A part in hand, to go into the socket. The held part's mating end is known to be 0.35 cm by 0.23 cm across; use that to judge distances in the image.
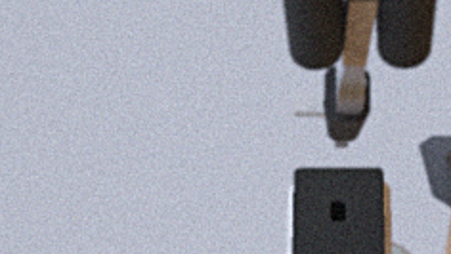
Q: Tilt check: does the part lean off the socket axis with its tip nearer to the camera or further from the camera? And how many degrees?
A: 7 degrees further
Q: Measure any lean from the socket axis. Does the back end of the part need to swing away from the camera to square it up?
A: Yes
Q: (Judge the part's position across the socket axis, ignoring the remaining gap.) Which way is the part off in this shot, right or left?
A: It's off to the right.
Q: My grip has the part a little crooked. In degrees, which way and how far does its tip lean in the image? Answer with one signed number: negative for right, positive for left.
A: 4°
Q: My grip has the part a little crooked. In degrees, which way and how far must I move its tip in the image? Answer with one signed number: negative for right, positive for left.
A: -4°
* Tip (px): [340, 137]
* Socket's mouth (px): [338, 210]
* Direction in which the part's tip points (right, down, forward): [-0.03, 0.28, 0.96]
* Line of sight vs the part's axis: 21 degrees
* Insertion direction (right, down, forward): [0.04, 0.40, 0.92]
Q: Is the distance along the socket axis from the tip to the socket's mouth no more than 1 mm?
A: No
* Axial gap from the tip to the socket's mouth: 28.5 mm
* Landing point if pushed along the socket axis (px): [344, 210]
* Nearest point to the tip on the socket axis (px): [333, 138]
